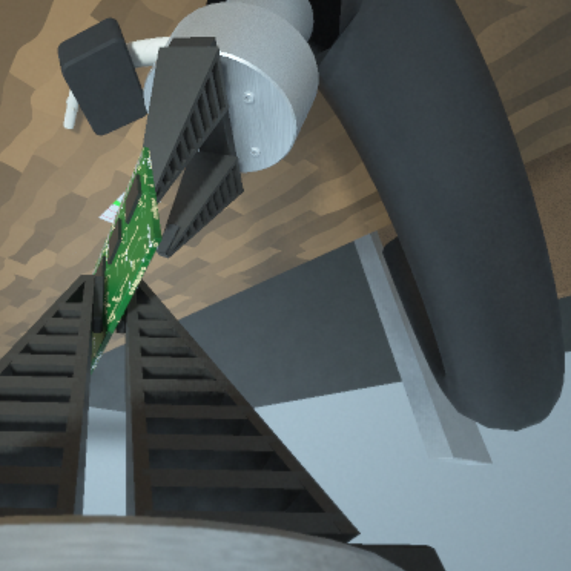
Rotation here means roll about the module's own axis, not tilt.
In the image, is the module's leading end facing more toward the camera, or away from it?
away

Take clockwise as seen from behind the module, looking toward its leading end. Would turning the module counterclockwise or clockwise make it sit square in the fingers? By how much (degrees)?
counterclockwise, 17.5°
